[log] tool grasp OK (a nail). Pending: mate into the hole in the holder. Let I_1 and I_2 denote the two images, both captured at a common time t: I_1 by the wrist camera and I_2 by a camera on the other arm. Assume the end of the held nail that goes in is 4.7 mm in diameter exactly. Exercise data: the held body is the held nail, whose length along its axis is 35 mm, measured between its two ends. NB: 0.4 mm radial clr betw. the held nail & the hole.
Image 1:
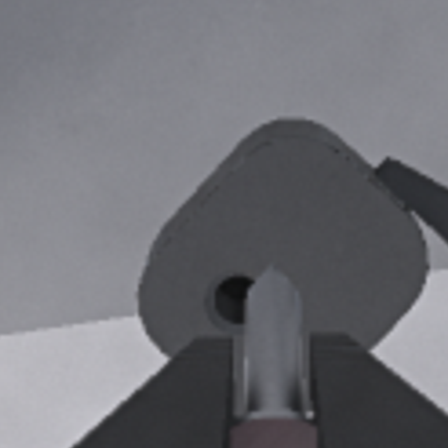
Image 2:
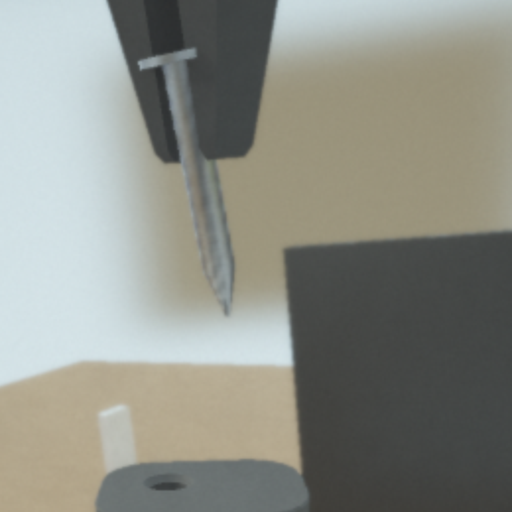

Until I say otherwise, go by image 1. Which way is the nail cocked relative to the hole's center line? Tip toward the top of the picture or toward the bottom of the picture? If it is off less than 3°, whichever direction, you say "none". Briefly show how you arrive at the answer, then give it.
Tip at [272, 266]
30 mm back along its center line: [274, 440]
If it were straight, that would be at [276, 357]
The difference has a component of 85.8 px toward the bottom of the picture
At about 13.0 px/mm, that's 85.8 / 13.0 = 6.6 mm
Its rear end leans asin(6.6 / 30) = 13° that way, so its tip points toward the top of the picture
Answer: Up
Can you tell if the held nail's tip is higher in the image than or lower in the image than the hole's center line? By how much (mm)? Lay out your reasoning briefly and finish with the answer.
Tip at [272, 266], hole at [238, 302]
Gap along the axis ≈ 23.6 mm
Pushed straight in, it lands at [271, 217]
Its miss has a component of 84.5 px toward the top of the picture
Scale that way ≈ 8.92 px/mm
Offset = 84.5 / 8.92 = 9.5 mm
Answer: Higher, 9.5 mm
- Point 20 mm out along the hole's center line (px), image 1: [236, 353]
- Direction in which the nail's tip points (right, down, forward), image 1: [-0.01, -0.37, 0.93]
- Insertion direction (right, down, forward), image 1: [-0.01, -0.16, 0.99]
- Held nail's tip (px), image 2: [228, 316]
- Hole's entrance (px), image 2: [168, 481]
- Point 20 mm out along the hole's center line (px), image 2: [163, 347]
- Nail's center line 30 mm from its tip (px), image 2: [186, 95]
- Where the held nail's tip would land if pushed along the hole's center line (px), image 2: [231, 472]
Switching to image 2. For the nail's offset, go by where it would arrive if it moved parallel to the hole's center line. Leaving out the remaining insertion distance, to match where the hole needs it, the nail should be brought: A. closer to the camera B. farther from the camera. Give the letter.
A
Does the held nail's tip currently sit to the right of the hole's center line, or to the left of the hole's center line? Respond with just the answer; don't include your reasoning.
Right
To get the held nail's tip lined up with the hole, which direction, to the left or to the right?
Left
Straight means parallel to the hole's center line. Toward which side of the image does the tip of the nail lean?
Right
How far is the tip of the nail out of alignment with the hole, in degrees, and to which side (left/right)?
10 degrees, right
